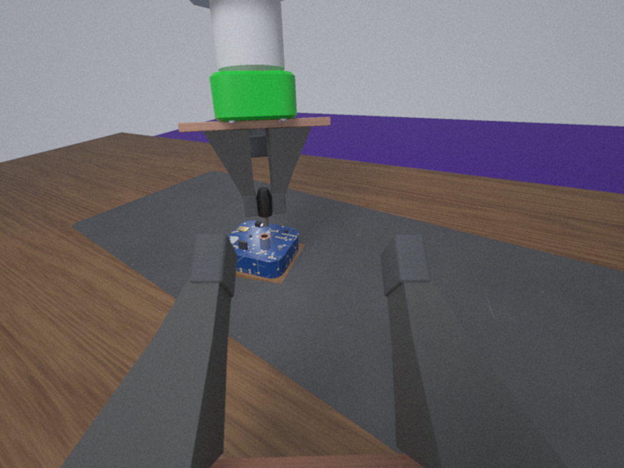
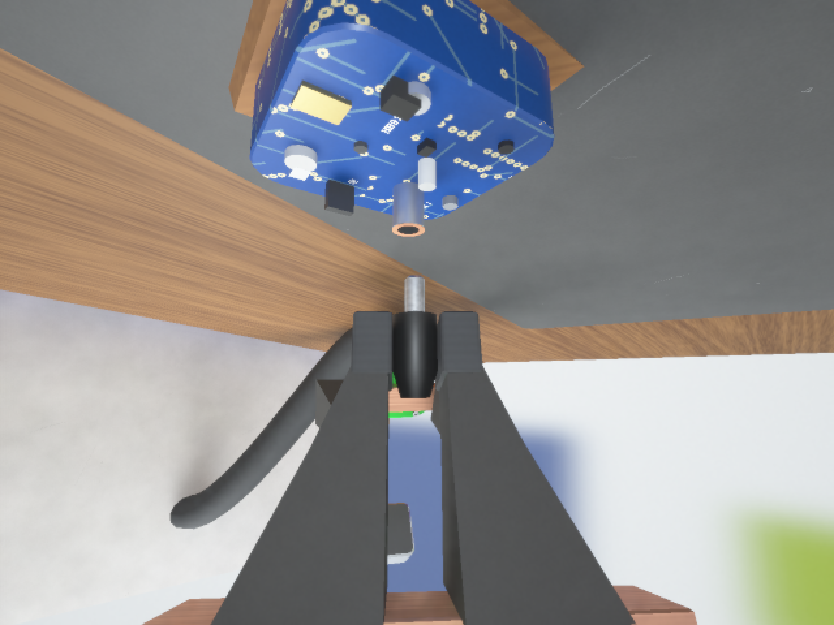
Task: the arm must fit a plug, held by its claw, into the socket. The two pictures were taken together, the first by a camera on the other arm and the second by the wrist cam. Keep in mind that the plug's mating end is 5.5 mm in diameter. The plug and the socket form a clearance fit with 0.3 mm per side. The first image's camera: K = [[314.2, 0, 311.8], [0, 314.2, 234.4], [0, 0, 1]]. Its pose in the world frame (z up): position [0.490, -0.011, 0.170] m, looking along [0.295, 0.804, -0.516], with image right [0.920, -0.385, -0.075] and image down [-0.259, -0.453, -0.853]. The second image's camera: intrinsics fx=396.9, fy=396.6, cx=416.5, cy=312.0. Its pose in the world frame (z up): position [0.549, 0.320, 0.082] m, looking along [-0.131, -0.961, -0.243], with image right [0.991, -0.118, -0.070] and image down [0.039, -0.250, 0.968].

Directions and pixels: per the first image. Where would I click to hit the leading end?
[266, 225]
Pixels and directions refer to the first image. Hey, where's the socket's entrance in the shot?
[264, 236]
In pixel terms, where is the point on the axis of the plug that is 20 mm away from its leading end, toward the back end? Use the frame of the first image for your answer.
[264, 204]
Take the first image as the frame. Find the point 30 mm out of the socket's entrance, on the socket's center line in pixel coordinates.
[261, 204]
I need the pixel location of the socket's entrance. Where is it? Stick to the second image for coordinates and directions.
[408, 230]
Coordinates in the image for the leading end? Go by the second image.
[414, 277]
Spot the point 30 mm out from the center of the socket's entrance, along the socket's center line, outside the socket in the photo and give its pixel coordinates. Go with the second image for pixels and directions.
[408, 337]
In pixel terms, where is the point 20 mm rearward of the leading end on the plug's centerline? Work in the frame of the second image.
[415, 348]
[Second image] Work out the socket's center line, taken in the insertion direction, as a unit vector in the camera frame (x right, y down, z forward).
[-0.01, -0.98, 0.19]
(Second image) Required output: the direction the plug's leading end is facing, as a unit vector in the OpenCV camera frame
[-0.01, -0.98, 0.19]
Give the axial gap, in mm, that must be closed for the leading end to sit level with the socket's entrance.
12 mm
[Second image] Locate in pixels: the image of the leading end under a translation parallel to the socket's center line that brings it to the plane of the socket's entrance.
[414, 235]
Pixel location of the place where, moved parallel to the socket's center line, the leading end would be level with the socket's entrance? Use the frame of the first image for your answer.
[267, 238]
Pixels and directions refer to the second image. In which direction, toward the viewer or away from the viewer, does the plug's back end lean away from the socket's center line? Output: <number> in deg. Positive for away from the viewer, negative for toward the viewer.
0
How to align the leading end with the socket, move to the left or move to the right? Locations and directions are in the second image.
Left
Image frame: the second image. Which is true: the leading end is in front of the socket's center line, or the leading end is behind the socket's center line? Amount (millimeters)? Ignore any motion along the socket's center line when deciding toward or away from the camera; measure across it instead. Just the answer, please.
4 mm behind
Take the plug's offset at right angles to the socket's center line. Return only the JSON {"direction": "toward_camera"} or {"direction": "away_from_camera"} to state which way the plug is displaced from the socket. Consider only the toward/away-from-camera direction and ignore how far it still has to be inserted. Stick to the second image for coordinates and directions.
{"direction": "away_from_camera"}
